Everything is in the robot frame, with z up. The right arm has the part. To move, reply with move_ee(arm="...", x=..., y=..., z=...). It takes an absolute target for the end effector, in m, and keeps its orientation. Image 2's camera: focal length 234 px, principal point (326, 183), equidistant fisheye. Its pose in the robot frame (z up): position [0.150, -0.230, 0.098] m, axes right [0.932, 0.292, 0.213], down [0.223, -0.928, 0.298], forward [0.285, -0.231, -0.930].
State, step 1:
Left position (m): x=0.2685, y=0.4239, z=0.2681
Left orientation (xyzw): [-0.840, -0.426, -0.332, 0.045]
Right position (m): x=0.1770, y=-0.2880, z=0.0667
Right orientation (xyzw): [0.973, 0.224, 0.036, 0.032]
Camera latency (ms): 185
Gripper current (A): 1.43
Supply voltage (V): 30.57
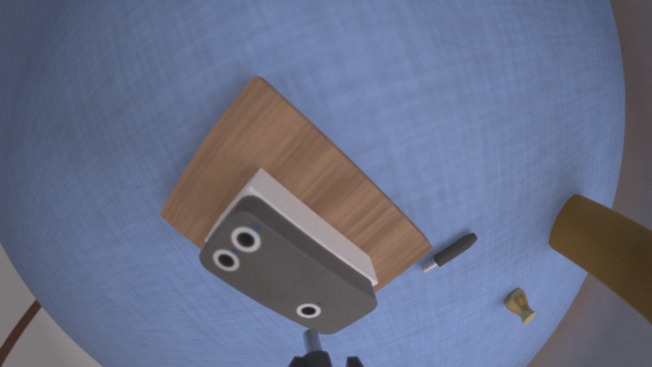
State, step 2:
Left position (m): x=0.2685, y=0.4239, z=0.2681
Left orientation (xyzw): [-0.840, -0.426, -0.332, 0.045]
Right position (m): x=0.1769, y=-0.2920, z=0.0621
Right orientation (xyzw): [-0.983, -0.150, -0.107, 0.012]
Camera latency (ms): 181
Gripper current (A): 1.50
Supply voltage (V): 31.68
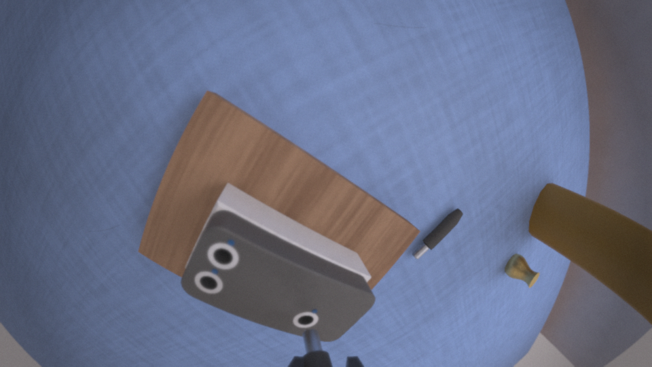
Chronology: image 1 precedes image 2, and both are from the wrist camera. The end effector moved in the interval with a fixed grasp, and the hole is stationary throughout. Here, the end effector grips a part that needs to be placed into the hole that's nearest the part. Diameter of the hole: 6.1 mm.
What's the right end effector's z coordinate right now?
0.0621
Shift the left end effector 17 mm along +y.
move_ee(arm="left", x=0.2685, y=0.4409, z=0.2681)
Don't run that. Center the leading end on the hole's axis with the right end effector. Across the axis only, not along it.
move_ee(arm="right", x=0.1765, y=-0.2926, z=0.0621)
